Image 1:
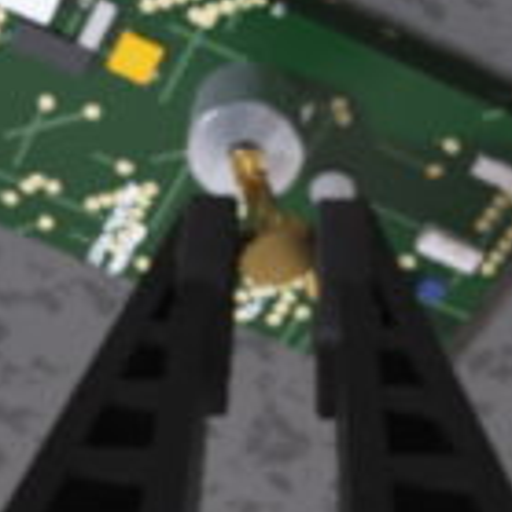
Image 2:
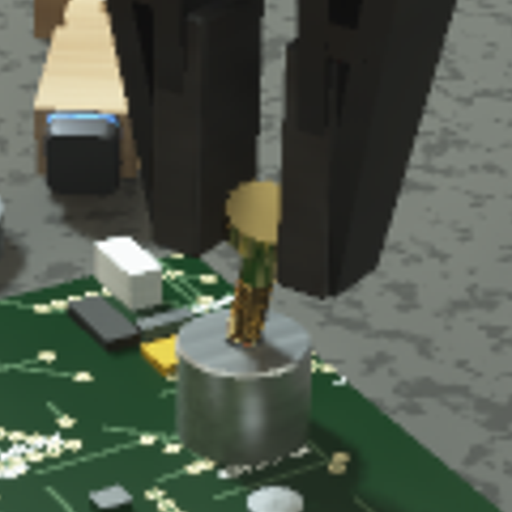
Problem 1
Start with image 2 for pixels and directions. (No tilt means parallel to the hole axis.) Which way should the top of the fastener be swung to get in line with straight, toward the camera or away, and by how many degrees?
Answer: Away from the camera, 16°
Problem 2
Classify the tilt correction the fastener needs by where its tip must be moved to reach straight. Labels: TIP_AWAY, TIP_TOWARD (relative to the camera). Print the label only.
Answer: TIP_TOWARD
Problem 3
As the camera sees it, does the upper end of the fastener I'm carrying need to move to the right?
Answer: No
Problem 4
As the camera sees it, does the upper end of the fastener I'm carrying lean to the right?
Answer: Yes
